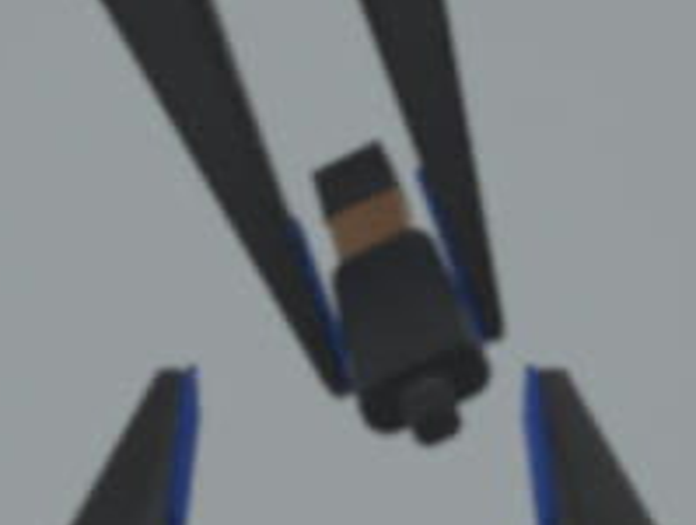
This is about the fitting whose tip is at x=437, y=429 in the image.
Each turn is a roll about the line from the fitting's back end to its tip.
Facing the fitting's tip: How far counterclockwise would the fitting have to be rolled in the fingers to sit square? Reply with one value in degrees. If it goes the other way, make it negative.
-6
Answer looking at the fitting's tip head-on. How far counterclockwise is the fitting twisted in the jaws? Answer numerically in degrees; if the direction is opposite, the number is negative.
6
